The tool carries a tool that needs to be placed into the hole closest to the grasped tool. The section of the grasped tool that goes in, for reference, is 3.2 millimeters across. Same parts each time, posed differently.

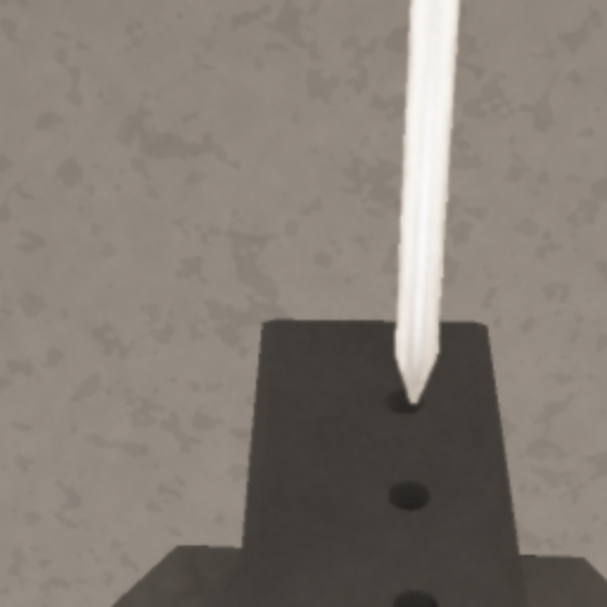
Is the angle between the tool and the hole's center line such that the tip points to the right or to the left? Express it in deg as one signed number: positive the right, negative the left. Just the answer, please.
0.0
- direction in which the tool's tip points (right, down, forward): [-0.06, 0.84, 0.55]

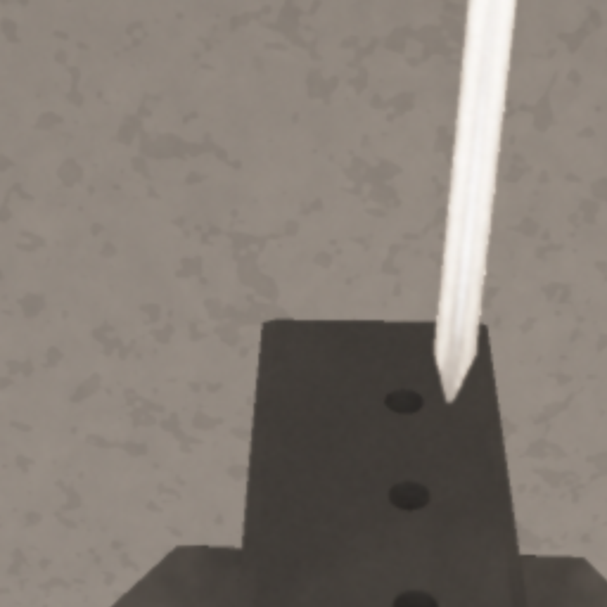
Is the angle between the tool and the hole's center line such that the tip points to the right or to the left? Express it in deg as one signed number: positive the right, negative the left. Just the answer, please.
-1.6
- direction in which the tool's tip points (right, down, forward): [-0.09, 0.85, 0.52]
